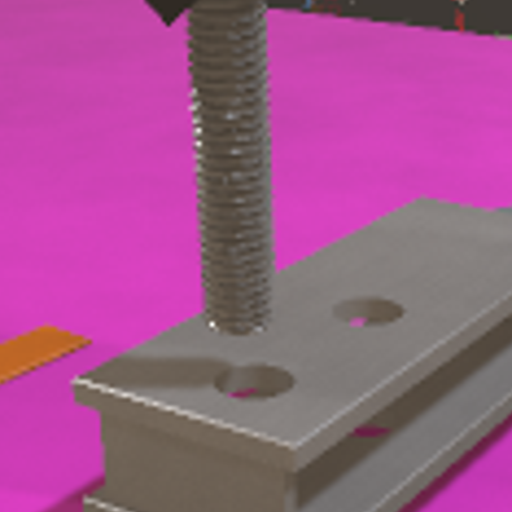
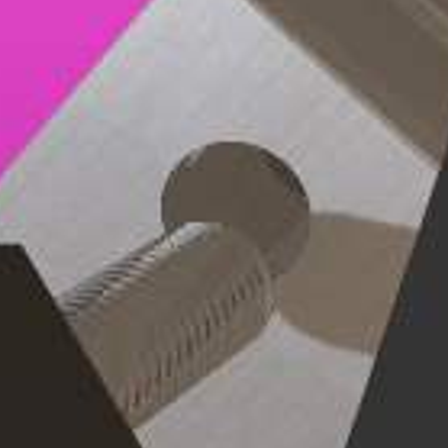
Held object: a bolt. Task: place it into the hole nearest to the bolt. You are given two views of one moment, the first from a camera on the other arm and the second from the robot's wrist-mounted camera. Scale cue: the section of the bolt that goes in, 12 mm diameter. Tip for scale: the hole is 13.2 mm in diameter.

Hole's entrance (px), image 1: (254, 381)
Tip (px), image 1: (240, 318)
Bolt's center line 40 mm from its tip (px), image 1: (229, 75)
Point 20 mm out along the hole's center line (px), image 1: (251, 264)
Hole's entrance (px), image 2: (234, 214)
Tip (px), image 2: (206, 288)
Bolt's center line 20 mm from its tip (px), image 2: (105, 355)
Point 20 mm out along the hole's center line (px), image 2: (133, 296)
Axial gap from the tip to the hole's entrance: 9.9 mm
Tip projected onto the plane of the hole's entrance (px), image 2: (253, 248)
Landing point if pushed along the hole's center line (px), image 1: (242, 374)

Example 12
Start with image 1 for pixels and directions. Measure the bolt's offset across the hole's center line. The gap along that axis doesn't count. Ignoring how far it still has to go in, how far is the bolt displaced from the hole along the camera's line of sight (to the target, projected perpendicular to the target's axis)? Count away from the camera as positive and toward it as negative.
+2.8 mm

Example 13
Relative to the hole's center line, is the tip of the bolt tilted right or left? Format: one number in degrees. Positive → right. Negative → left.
0.9

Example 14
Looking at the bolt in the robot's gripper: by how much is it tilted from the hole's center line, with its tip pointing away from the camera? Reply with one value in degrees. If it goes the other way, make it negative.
6.2

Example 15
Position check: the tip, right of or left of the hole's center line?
Left

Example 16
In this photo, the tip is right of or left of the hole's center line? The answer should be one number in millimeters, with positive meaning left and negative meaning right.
1.9
